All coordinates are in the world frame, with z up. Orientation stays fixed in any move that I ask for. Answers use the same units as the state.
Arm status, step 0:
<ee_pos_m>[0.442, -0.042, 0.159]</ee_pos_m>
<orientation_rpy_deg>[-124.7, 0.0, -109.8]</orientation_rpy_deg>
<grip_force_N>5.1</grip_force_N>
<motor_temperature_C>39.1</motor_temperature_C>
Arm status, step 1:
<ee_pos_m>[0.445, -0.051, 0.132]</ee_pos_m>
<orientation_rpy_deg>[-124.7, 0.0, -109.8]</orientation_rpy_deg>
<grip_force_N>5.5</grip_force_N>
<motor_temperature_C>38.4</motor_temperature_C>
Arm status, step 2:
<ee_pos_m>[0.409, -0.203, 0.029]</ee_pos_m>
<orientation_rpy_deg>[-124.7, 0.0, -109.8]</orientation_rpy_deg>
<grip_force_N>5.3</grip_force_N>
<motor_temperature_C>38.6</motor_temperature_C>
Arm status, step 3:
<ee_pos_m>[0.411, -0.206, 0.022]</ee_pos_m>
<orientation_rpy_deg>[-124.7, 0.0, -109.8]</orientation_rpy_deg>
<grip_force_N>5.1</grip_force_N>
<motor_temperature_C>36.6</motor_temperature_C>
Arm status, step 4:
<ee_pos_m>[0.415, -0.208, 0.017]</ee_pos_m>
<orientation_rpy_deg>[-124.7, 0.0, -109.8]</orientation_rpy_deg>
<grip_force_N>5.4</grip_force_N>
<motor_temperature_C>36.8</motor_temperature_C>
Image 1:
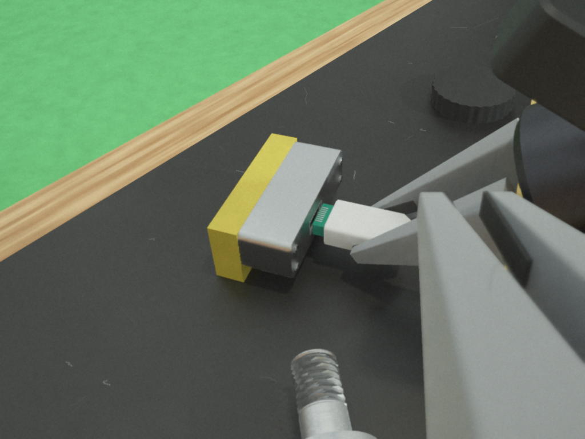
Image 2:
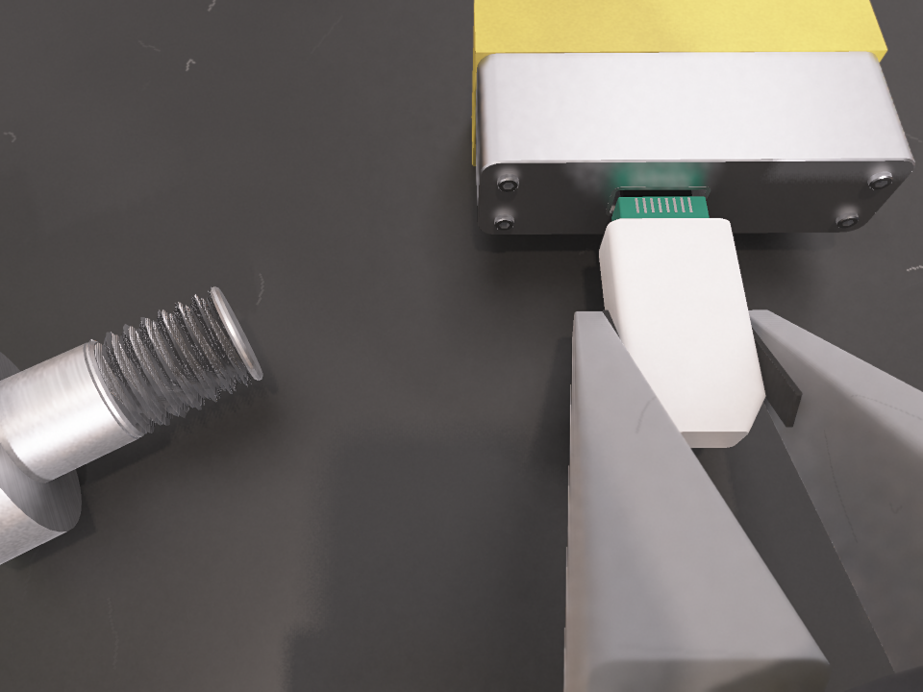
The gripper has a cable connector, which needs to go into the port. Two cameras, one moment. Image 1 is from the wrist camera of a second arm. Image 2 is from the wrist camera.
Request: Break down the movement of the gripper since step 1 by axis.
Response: [-0.030, -0.157, -0.115]

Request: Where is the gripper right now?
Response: [0.415, -0.208, 0.017]

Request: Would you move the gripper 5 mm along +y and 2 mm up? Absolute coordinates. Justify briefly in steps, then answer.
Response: Now at [0.415, -0.208, 0.017]
Move by [0.000, 0.005, 0.002]
x: 0.415 + 0.000 = 0.415
y: -0.208 + 0.005 = -0.203
z: 0.017 + 0.002 = 0.019
=> [0.415, -0.203, 0.019]

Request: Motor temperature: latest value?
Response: 36.8 C
